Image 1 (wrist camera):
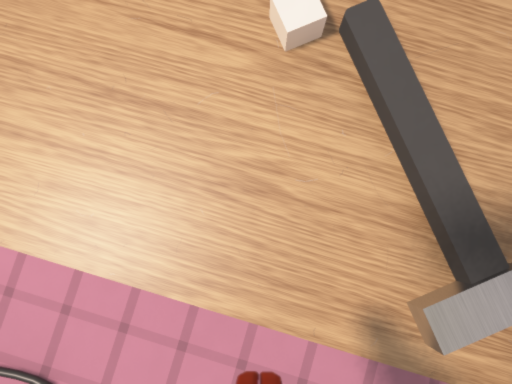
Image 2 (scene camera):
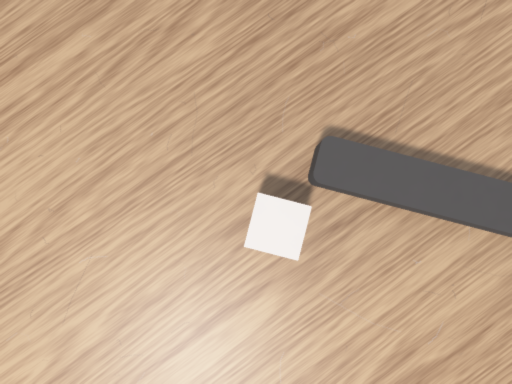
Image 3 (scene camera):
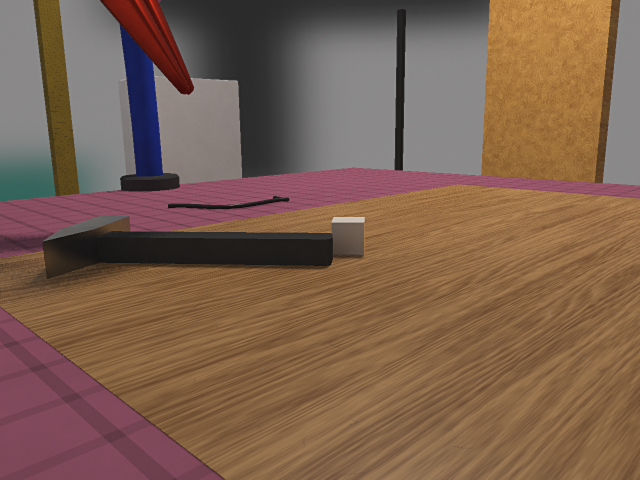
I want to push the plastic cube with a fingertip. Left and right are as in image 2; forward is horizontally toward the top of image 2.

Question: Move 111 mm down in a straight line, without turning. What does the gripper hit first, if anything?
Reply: Nothing
